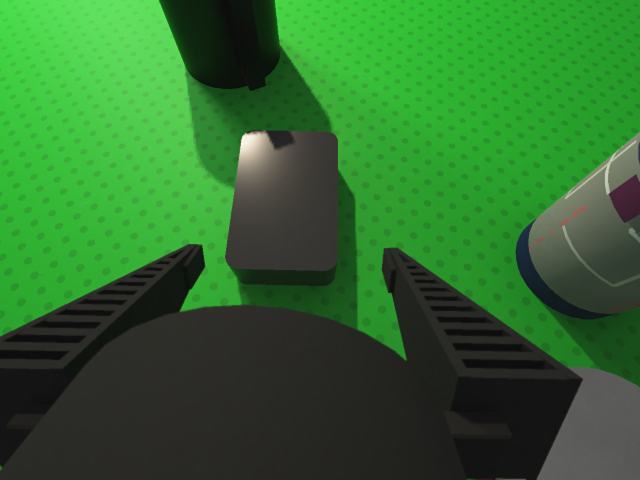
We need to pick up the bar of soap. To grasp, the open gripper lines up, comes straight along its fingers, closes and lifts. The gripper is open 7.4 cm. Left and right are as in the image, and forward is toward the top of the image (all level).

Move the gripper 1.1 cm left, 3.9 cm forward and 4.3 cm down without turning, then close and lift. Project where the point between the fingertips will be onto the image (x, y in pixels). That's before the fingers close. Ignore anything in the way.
(281, 220)

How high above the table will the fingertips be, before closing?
2.5 cm

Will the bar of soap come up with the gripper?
Yes.

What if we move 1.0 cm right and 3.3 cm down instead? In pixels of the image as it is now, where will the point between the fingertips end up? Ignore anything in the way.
(317, 281)

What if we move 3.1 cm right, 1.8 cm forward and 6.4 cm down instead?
(353, 268)
